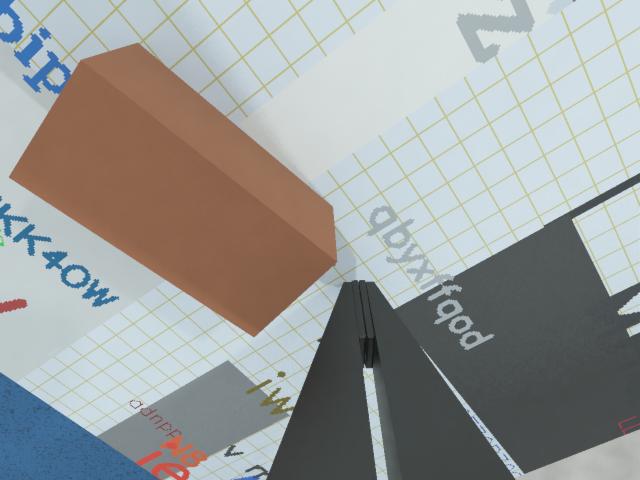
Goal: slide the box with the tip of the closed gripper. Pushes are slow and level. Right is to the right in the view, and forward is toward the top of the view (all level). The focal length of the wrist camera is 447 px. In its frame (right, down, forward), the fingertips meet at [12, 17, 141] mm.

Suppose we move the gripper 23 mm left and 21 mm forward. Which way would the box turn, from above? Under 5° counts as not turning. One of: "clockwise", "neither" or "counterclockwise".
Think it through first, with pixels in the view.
The push goes from [357, 294] to [280, 235].
In the view, it goes mostly left.
The center of mass is at [197, 194]. Projected to the push's height, it's at [206, 178].
The push's line passes through the center of mass.
Pushing left, through the center of mass, slides it with almost no turn.
Answer: neither
